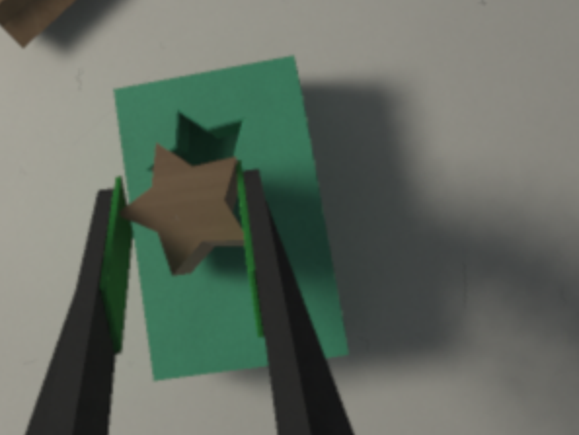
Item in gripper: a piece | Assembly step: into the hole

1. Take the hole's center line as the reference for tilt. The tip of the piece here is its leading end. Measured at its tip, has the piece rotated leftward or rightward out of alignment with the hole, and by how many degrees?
Leftward, 5.1°

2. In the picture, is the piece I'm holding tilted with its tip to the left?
Yes

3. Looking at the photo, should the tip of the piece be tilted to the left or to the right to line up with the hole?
To the right.

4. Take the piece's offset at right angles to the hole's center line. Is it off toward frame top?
No

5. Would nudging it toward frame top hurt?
No
